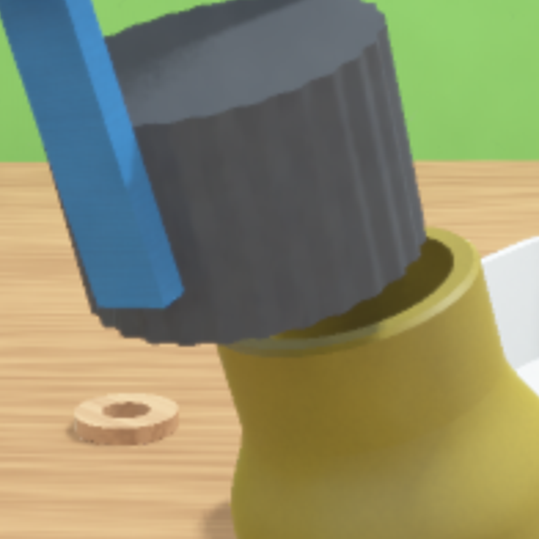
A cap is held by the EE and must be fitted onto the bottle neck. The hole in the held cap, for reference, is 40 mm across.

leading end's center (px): (255, 259)
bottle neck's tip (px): (342, 283)
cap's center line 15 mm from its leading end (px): (230, 155)
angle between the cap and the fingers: 4°
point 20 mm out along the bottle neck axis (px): (305, 152)
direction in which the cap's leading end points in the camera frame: [0.22, 0.89, 0.40]
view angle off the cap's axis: 66°
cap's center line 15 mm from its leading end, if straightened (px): (224, 154)
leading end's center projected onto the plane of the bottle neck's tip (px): (278, 337)
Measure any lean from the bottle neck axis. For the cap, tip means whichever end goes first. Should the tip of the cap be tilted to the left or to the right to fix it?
The tip should be tilted to the right.
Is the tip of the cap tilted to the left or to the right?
The tip is tilted to the left.
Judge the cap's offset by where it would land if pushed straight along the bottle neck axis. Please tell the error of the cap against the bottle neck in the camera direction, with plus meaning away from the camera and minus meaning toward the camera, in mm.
-11 mm
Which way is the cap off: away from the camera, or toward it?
toward
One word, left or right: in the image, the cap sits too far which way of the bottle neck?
left
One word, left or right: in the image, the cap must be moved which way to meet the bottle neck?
right
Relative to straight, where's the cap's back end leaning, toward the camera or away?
It's leaning toward the camera.
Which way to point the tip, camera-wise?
Toward the camera.
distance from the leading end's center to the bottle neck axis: 15 mm
